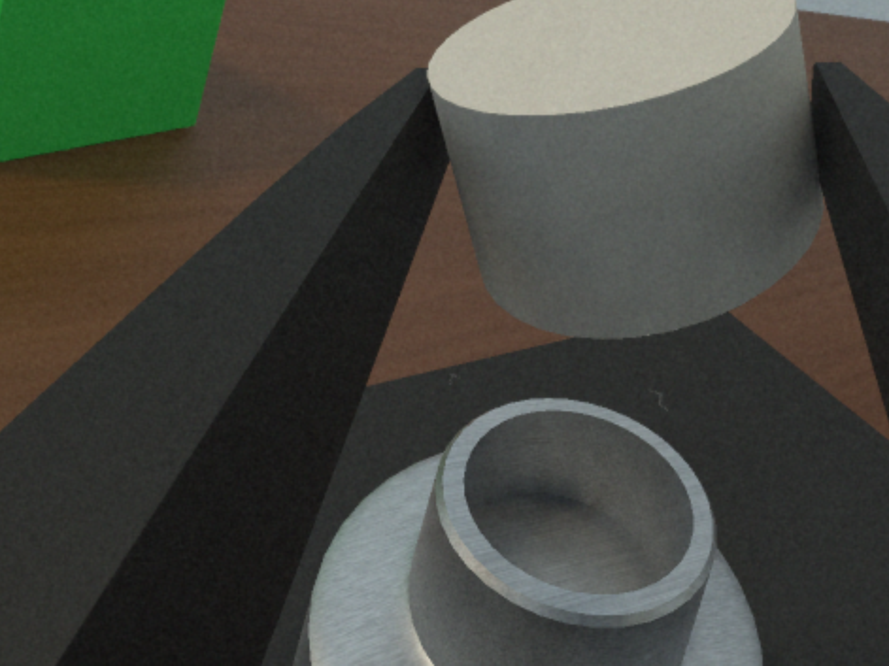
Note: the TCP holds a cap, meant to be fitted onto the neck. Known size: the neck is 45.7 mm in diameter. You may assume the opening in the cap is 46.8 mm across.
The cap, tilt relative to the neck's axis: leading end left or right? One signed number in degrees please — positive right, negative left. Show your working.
Leading end at [651, 214]
30 mm back along its center line: [613, 25]
If it were straight, that would be at [708, 19]
The difference has a component of 87.7 px left
At about 7.15 px/mm, that's 87.7 / 7.15 = 12.3 mm
Its top leans asin(12.3 / 30) = 24° that way, so its leading end points right
So: +24
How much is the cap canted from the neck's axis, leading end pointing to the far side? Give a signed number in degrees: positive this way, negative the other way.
+14
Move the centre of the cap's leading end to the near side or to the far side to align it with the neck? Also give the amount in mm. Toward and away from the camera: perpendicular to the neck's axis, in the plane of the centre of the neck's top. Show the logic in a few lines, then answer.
Leading end at [651, 214], neck at [580, 490]
Gap along the axis ≈ 50.0 mm
Pushed straight on, it lands at [560, 523]
Its miss has a component of 37.3 px to the near side
Scale that way ≈ 4.83 px/mm
Offset = 37.3 / 4.83 = 7.7 mm
So: far side, 7.7 mm
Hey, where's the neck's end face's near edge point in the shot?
[548, 605]
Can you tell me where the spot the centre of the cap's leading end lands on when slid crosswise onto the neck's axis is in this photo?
[667, 198]
